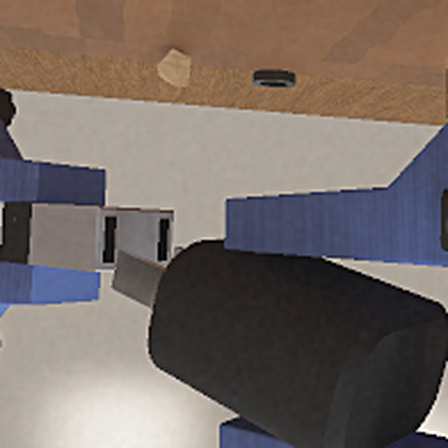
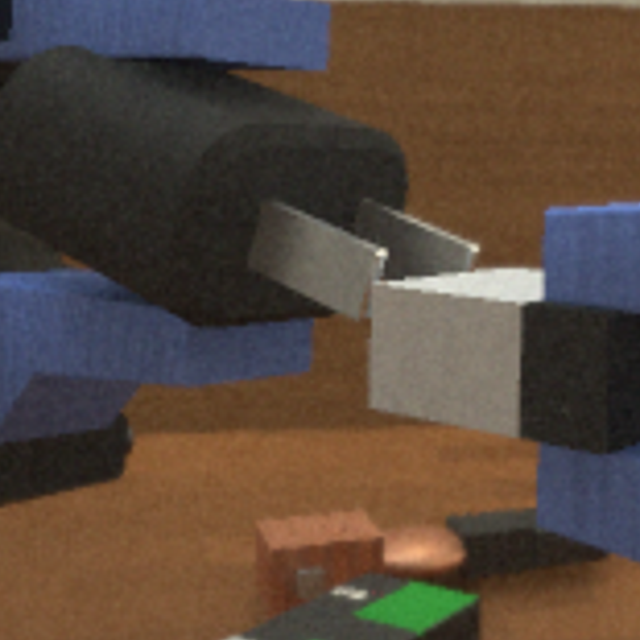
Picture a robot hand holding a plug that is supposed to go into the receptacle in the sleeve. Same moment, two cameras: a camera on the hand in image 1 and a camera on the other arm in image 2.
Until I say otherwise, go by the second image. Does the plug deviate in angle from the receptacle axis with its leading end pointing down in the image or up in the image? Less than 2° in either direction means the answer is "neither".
down
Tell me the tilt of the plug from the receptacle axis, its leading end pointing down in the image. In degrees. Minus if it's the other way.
+14
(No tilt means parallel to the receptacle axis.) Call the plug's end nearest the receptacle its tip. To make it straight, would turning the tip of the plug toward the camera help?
Yes
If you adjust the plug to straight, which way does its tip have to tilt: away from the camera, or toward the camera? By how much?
Toward the camera, 4 degrees
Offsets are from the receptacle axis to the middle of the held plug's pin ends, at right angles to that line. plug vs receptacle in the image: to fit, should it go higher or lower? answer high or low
low
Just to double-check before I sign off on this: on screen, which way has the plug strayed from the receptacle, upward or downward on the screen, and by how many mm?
Upward, 4.1 mm
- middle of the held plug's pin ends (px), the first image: (145,265)
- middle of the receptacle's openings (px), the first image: (137,239)
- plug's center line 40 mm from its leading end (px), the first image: (354,364)
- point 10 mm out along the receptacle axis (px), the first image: (184,243)
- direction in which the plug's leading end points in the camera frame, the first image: [-0.75, -0.25, 0.61]
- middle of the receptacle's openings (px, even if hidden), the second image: (440,332)
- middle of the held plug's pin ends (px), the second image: (424,283)
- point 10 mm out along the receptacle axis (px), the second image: (358,320)
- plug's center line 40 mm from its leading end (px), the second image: (145,155)
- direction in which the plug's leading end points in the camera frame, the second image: [0.79, 0.27, -0.56]
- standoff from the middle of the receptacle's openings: 2.1 mm
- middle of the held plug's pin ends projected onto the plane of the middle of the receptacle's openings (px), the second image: (441,285)
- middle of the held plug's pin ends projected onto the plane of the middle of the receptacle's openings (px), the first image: (136,264)
